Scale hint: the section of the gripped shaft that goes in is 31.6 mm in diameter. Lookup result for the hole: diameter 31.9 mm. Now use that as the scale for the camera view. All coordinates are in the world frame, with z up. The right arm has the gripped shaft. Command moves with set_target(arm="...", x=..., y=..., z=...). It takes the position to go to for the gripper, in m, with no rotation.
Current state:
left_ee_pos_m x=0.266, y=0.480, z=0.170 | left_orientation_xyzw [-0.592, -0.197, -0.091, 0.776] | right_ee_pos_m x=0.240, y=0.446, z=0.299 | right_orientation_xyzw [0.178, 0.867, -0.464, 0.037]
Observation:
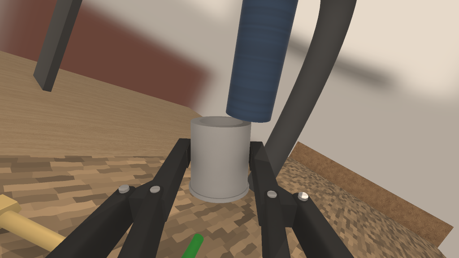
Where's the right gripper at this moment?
x=0.240, y=0.446, z=0.299
